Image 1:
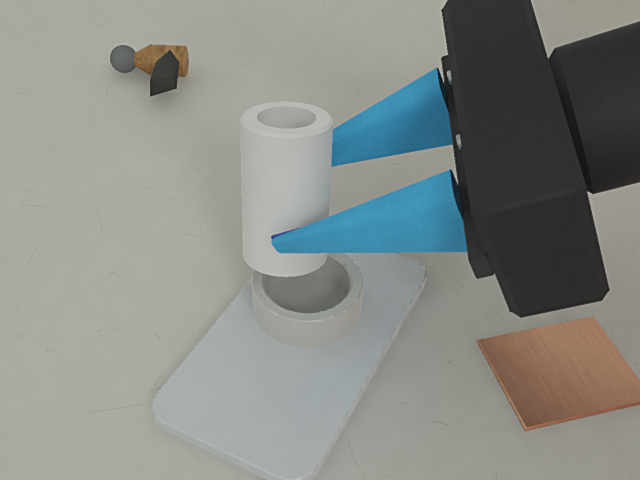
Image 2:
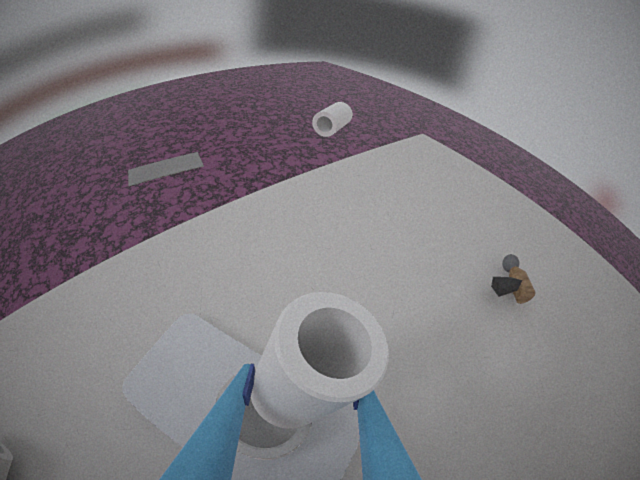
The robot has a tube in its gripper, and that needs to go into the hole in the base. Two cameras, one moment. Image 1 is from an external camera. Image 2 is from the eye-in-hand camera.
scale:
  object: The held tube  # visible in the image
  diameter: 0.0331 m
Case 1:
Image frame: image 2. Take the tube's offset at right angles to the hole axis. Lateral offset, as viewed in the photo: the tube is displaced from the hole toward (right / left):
Right
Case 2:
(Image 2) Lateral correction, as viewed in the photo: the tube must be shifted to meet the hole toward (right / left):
Left
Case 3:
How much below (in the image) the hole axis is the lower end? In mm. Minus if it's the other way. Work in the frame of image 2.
-9.0
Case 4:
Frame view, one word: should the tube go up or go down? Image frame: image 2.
down
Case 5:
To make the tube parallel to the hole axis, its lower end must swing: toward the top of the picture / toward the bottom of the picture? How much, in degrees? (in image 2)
down, 1 degree
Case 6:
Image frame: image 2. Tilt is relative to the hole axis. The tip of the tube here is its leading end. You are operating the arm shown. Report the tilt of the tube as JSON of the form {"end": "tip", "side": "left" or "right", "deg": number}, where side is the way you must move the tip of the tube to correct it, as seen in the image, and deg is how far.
{"end": "tip", "side": "right", "deg": 11}
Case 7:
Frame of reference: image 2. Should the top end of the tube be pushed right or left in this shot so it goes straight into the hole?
Left.
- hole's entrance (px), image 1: (307, 279)
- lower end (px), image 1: (285, 253)
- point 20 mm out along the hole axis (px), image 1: (307, 241)
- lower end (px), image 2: (288, 391)
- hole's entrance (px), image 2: (263, 411)
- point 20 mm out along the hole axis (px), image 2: (260, 400)
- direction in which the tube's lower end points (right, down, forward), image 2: [-0.31, 0.67, 0.67]
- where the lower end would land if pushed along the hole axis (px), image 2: (288, 394)
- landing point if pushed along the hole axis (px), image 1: (285, 260)
